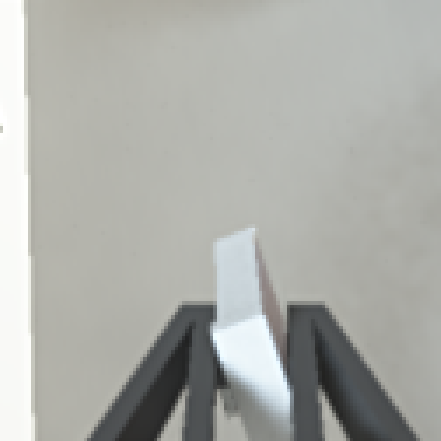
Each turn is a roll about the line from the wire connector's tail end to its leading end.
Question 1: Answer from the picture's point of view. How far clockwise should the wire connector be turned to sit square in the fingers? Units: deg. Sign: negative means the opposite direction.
19
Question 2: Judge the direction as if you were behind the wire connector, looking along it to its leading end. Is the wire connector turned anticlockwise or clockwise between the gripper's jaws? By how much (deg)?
19° anticlockwise
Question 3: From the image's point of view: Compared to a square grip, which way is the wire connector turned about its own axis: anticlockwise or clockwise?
anticlockwise
